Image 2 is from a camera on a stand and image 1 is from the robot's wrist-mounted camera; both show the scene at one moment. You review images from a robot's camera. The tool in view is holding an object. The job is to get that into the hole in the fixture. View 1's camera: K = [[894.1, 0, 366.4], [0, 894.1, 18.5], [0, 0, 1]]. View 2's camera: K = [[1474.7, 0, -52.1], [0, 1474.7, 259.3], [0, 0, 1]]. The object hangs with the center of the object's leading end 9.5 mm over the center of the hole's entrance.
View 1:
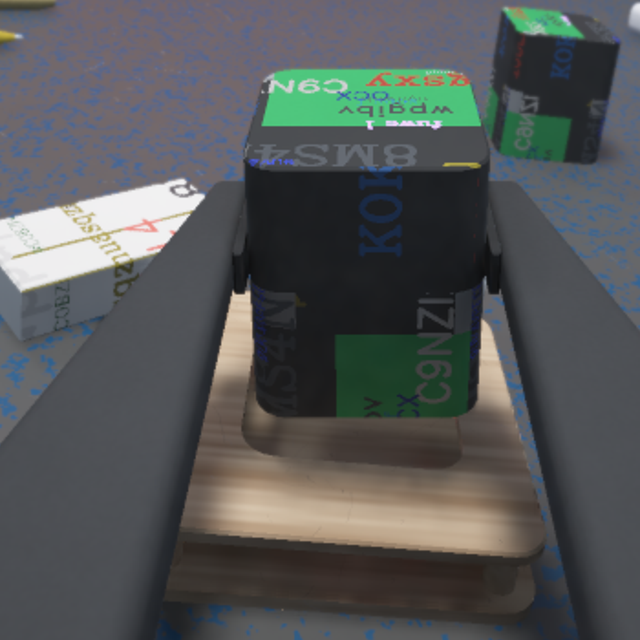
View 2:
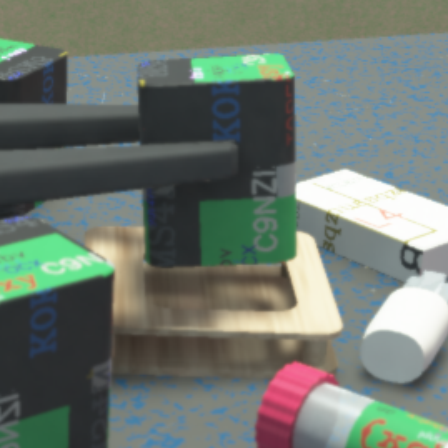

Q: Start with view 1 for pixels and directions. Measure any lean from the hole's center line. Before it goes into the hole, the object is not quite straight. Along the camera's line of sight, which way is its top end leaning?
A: Toward the camera

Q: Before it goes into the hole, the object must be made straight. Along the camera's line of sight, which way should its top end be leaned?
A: Away from the camera

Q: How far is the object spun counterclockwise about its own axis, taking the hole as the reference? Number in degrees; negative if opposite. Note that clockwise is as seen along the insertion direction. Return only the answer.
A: -1

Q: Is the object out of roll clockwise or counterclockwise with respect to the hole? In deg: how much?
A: clockwise, 1°

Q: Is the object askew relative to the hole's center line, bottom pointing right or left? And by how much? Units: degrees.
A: right, 7°

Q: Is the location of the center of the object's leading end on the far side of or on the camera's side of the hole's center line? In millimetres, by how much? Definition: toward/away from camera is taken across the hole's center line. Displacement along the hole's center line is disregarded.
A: camera's side, 0.4 mm
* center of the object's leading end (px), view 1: (366, 342)
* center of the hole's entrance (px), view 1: (352, 386)
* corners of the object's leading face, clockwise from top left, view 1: (276, 280), (457, 280), (479, 418), (254, 418)
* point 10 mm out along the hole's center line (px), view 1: (359, 337)
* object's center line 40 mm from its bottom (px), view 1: (366, 132)
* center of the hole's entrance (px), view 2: (217, 278)
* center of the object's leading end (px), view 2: (218, 245)
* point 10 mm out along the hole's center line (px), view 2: (220, 241)
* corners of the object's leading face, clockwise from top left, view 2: (146, 229), (283, 223), (297, 262), (147, 268)
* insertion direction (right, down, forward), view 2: [0.01, 0.91, 0.40]
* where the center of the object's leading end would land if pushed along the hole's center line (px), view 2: (215, 280)
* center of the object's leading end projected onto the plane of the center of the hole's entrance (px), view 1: (360, 389)

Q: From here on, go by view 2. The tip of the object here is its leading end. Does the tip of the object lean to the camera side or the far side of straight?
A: It leans to the camera side, by 7°.
